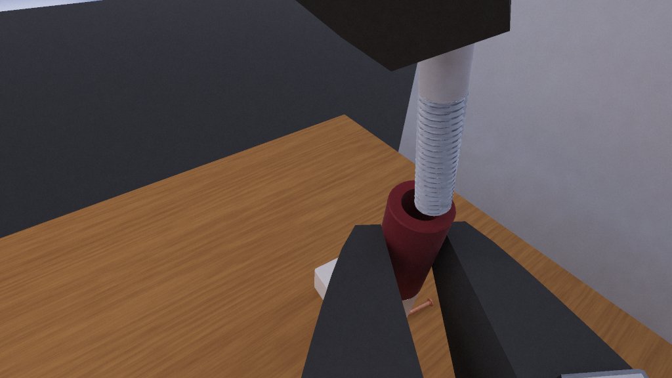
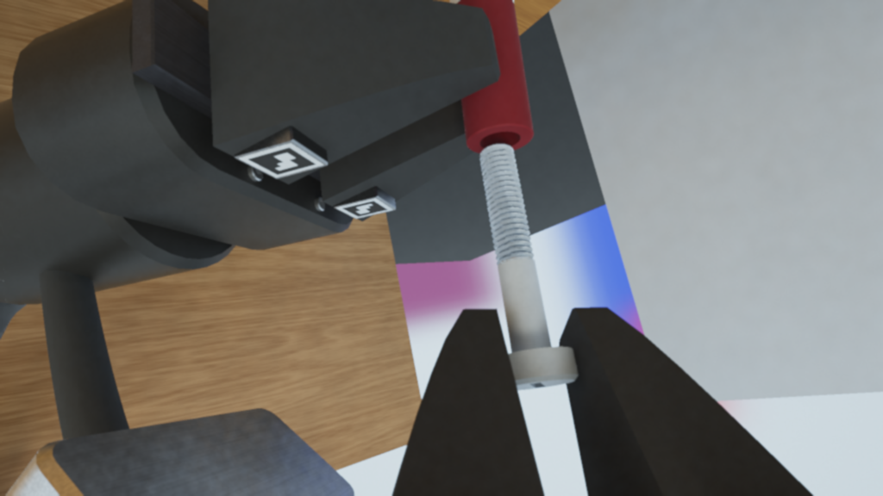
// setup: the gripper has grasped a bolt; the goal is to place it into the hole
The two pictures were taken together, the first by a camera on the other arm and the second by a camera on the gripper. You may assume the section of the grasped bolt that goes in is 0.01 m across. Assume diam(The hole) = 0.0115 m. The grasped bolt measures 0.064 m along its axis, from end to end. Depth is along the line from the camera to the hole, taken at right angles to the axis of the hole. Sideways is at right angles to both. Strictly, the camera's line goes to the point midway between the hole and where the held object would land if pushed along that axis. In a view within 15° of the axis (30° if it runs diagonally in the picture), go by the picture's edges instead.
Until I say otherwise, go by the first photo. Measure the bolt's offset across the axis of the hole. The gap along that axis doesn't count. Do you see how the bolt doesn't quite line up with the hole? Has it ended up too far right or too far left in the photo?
It's ended up too far right.
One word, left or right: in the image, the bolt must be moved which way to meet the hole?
left
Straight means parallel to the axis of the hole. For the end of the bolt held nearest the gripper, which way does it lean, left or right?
left
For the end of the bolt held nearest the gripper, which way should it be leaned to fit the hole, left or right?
right
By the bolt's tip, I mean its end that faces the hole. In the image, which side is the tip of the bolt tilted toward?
Right
